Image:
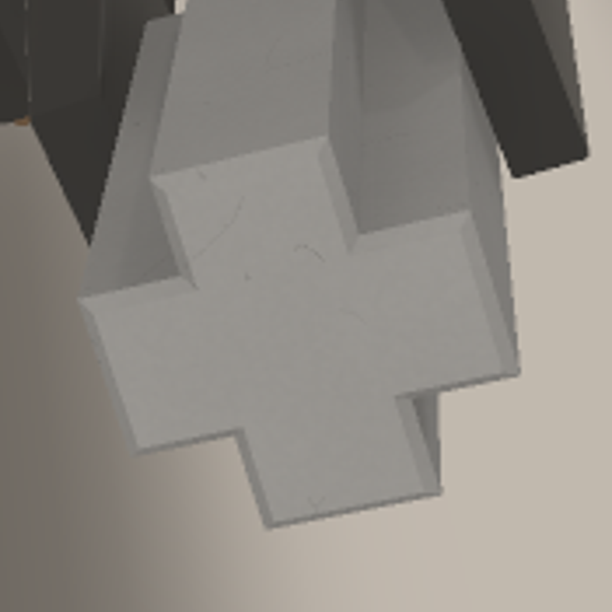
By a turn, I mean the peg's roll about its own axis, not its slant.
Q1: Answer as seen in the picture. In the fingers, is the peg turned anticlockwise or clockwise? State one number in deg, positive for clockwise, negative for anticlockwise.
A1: 3
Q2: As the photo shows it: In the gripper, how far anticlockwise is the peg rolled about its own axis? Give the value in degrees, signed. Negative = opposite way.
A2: -3
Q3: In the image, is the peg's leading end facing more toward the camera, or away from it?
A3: Toward
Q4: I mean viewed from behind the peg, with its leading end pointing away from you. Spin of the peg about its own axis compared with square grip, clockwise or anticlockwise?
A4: Anticlockwise
